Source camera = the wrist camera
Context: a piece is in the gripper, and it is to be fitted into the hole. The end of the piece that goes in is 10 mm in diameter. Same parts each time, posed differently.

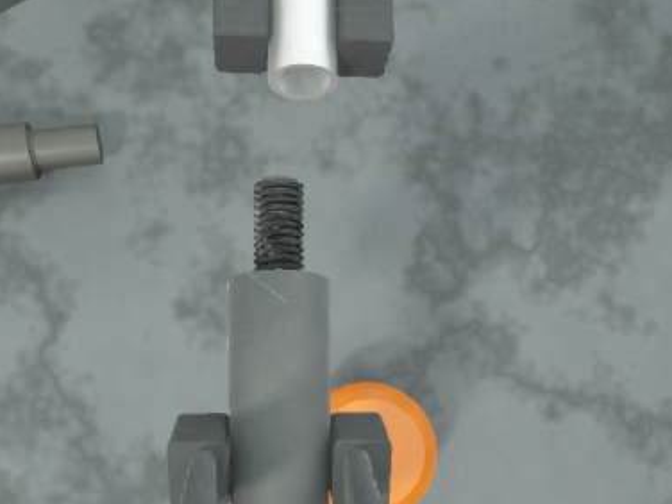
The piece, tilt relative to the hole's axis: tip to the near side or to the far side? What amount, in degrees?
near side, 1°
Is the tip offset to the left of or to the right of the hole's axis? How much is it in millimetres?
left, 5 mm
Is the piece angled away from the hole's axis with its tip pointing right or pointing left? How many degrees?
0°
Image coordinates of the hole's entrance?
(302, 82)
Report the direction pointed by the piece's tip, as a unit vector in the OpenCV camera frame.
[-0.01, -1.00, 0.08]
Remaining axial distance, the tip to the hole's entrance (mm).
21 mm

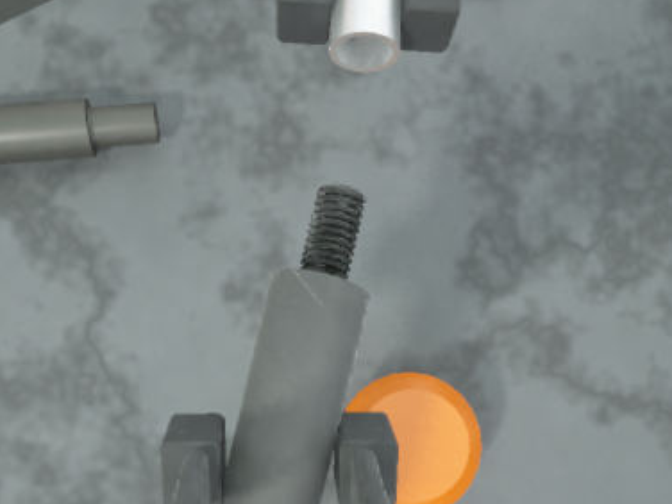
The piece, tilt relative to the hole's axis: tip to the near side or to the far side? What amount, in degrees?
0°
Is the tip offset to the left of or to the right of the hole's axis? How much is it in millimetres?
left, 3 mm
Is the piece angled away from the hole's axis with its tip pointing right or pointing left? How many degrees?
right, 10°
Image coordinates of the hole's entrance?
(364, 52)
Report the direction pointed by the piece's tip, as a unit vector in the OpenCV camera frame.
[0.22, -0.97, 0.12]
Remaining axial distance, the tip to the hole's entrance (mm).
26 mm

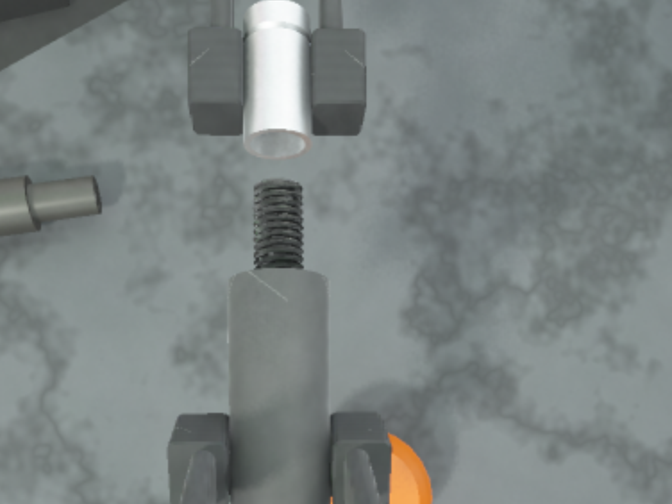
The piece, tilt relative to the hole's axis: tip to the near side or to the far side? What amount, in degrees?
0°
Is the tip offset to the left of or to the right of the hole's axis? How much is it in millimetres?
0 mm
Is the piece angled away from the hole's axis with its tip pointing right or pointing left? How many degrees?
0°
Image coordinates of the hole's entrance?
(277, 144)
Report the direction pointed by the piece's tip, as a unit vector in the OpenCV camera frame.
[-0.01, -0.99, 0.12]
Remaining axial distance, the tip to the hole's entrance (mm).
9 mm

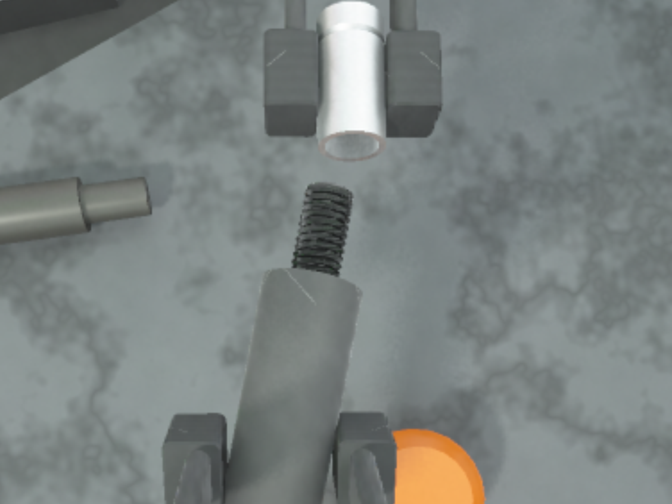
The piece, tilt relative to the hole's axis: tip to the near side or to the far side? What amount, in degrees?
far side, 1°
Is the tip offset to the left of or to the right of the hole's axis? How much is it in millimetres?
left, 5 mm
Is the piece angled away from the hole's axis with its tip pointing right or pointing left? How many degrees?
right, 11°
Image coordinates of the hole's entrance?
(352, 146)
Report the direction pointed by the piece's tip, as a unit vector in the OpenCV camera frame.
[0.18, -0.98, 0.12]
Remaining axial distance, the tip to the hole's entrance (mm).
9 mm

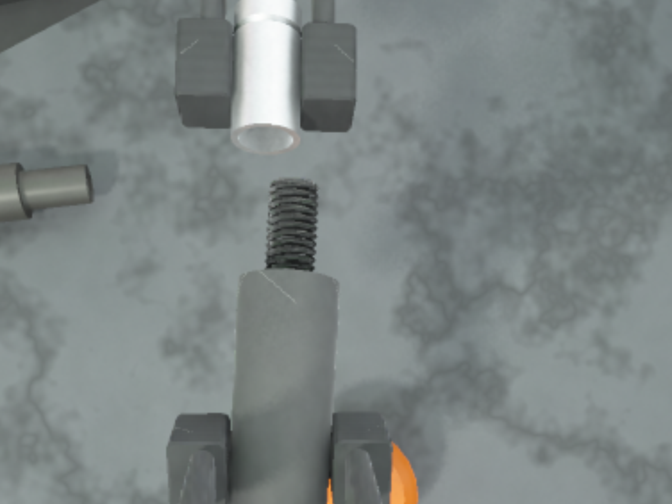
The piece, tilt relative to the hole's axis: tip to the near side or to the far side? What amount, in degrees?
near side, 1°
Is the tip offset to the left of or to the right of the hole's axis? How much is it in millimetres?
right, 6 mm
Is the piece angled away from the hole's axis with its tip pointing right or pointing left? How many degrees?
right, 2°
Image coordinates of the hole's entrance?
(265, 139)
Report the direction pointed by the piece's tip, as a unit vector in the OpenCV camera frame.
[0.05, -0.99, 0.09]
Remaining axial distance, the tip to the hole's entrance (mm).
9 mm

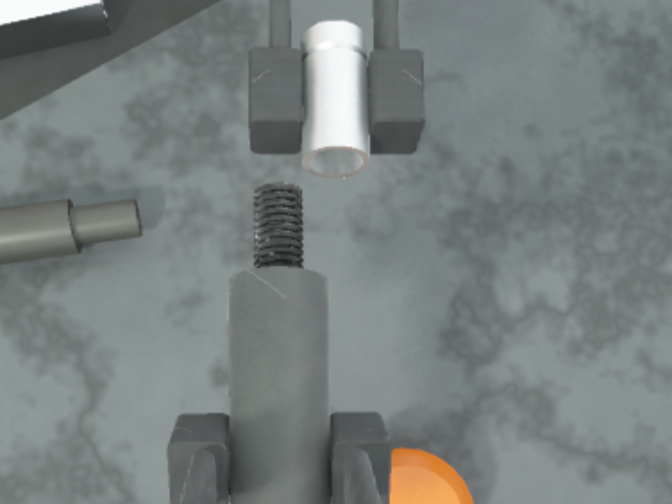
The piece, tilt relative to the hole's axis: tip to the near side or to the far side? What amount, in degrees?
0°
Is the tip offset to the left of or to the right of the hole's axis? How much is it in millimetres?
left, 12 mm
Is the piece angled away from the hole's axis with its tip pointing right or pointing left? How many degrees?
0°
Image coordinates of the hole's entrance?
(336, 162)
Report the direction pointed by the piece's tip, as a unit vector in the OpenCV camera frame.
[-0.01, -0.99, 0.16]
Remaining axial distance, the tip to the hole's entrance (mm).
5 mm

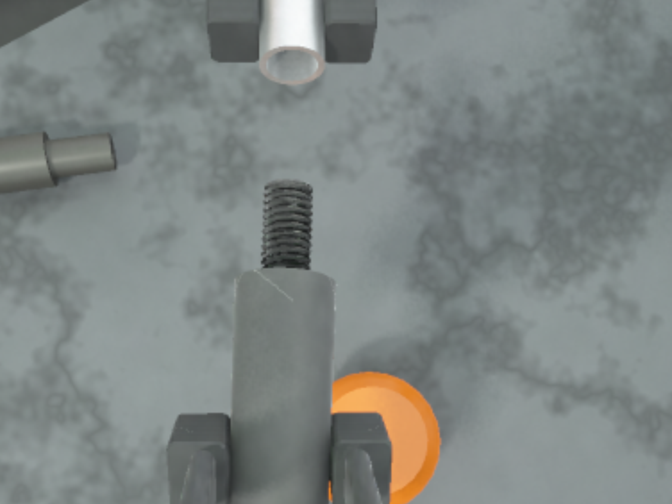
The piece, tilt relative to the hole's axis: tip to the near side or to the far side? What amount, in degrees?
near side, 2°
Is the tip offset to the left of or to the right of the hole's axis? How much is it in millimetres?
left, 1 mm
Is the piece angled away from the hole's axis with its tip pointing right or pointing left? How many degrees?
right, 2°
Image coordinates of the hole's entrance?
(292, 65)
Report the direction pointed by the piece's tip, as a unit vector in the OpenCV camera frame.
[0.03, -0.99, 0.13]
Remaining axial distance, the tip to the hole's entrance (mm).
29 mm

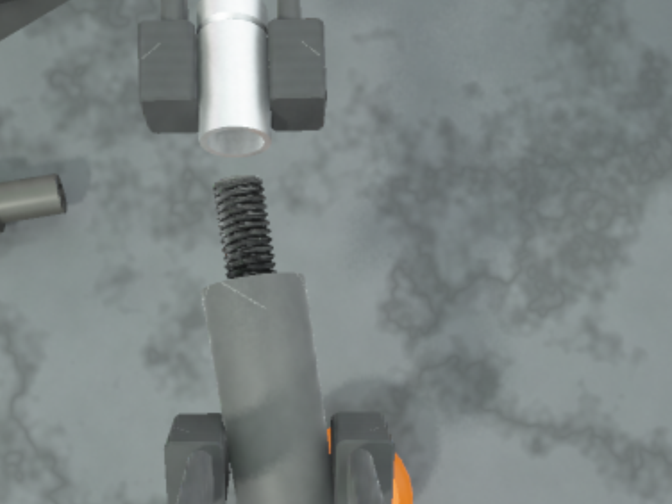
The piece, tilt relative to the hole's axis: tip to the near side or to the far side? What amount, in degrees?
near side, 5°
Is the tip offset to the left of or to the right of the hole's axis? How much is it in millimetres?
0 mm
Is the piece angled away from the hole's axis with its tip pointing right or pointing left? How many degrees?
left, 7°
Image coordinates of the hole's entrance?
(235, 142)
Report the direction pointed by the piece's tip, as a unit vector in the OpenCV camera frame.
[-0.15, -0.99, -0.01]
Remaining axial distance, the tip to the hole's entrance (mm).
8 mm
